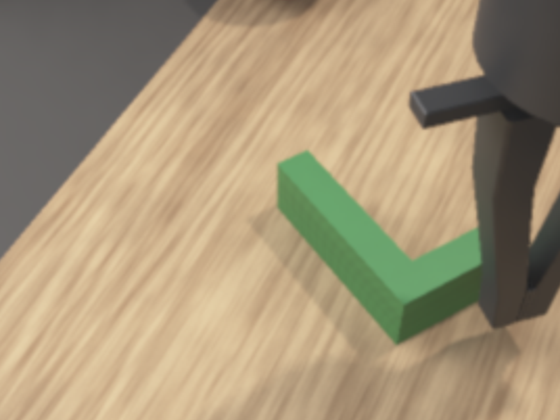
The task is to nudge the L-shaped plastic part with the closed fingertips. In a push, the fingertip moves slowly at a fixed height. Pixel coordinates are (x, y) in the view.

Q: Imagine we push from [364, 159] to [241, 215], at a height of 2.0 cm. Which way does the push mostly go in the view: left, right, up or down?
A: left

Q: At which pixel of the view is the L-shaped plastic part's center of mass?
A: [386, 253]

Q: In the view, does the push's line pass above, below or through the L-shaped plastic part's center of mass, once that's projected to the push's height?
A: Above it

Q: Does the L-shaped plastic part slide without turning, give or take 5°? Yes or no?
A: No
